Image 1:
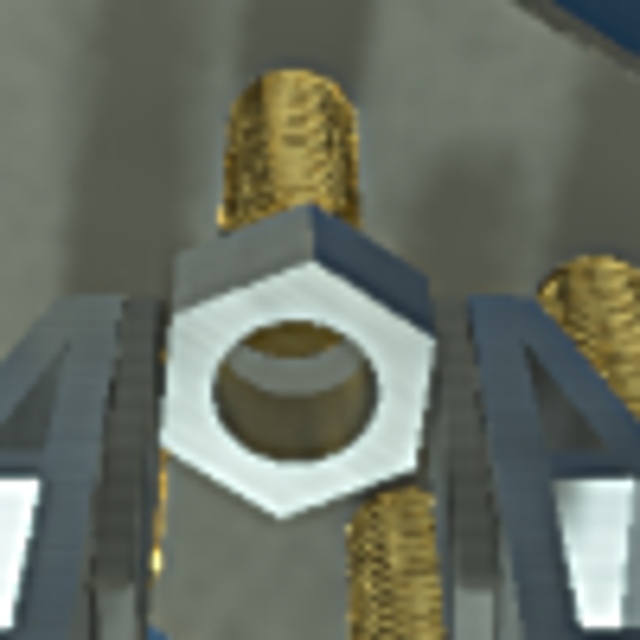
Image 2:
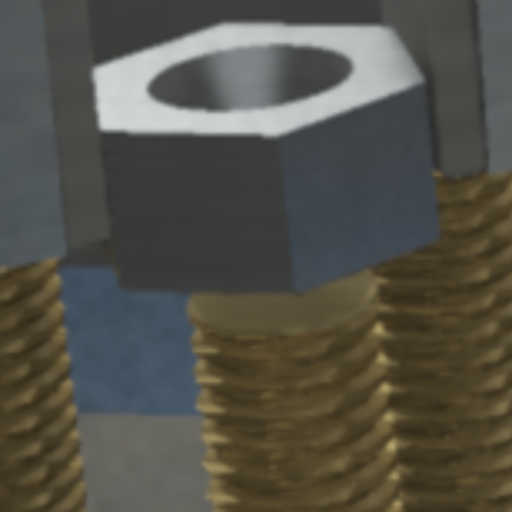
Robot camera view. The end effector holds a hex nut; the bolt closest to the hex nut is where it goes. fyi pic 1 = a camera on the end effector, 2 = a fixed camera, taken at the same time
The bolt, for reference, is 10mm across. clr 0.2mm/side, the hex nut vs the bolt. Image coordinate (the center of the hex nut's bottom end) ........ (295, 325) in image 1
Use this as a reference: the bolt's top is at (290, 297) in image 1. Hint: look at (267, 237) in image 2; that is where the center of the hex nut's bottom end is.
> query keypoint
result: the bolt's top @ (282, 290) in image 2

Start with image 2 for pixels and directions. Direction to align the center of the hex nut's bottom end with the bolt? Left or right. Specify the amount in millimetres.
0.4 mm right
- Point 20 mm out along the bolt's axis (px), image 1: (290, 462)
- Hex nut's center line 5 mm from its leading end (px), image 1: (295, 364)
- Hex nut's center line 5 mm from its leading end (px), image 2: (257, 143)
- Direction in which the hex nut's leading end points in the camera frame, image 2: [0.08, 0.96, 0.25]
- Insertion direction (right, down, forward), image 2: [0.08, 0.96, 0.25]
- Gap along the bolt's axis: 2.7 mm
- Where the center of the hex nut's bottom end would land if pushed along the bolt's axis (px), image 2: (273, 287)
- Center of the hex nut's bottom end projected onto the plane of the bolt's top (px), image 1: (295, 305)
